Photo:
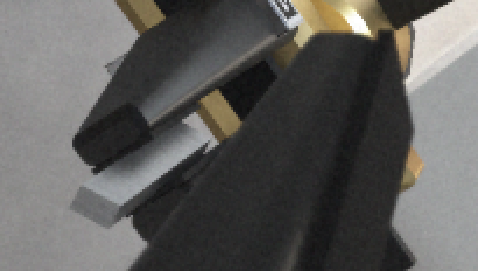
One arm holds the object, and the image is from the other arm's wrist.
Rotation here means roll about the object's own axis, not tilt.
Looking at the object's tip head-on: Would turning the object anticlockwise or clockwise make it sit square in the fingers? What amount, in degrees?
26° clockwise
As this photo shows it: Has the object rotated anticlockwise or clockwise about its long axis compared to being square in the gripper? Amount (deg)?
26° anticlockwise
